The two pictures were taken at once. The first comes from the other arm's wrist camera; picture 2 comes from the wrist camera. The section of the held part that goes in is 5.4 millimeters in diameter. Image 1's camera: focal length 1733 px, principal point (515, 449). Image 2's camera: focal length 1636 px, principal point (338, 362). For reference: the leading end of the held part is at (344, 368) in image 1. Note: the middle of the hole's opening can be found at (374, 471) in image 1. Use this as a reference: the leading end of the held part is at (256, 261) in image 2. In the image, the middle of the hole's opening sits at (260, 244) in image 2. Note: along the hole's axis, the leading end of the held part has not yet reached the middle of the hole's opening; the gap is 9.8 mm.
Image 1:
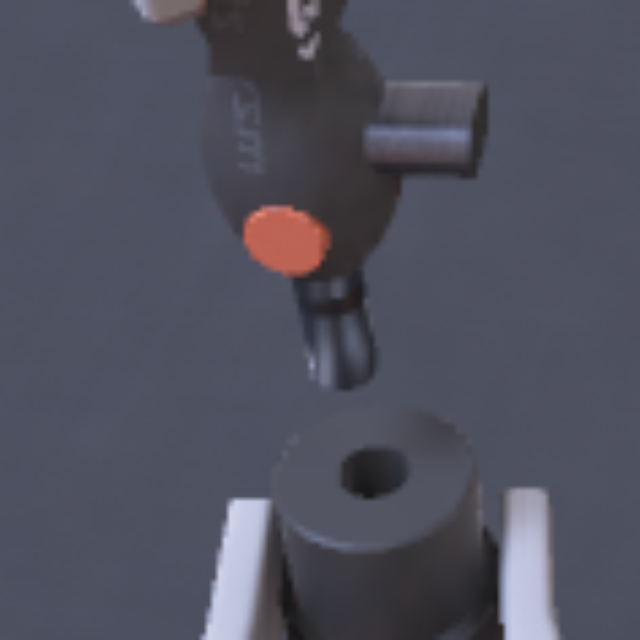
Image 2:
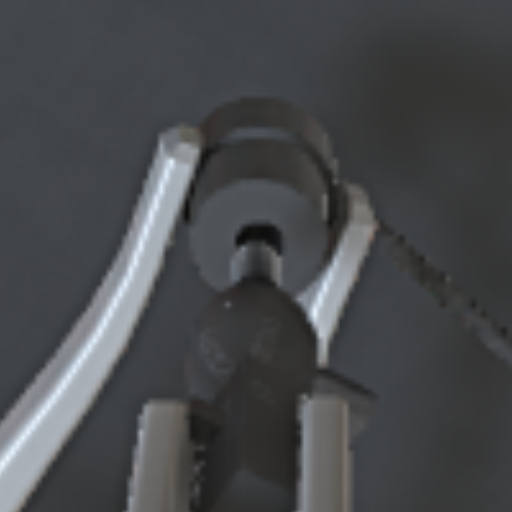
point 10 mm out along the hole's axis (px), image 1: (359, 383)
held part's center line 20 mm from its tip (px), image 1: (306, 167)
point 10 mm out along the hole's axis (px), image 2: (260, 281)
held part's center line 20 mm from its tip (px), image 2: (252, 350)
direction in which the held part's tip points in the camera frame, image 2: [-0.02, -0.52, 0.85]
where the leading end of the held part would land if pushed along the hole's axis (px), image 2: (256, 225)
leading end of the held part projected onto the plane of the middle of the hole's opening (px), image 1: (359, 454)

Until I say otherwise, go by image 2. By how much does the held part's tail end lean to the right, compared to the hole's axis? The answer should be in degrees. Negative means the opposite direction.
-1

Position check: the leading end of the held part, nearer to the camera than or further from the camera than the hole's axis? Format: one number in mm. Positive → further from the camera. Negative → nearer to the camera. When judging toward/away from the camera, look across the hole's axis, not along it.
-2

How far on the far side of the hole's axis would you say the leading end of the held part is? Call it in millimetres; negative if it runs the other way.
-2
